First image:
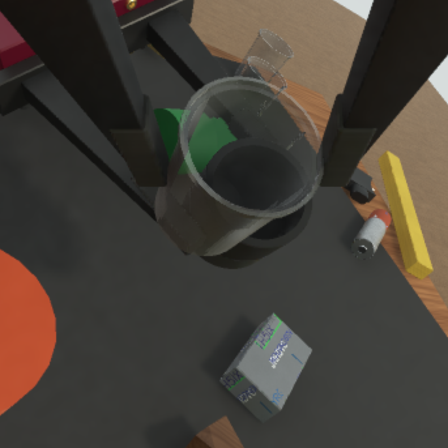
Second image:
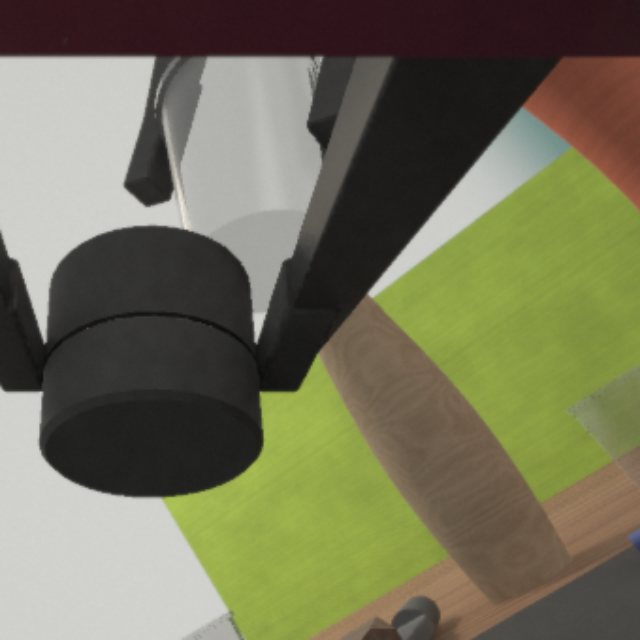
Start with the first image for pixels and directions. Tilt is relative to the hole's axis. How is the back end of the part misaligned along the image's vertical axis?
Tilted up
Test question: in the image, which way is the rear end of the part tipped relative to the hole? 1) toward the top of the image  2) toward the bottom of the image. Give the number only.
1
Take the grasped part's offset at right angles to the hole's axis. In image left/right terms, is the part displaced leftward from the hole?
Yes
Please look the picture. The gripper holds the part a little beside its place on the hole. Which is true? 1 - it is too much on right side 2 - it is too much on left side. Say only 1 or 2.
2
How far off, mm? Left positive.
21.7 mm
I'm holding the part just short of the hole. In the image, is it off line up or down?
down
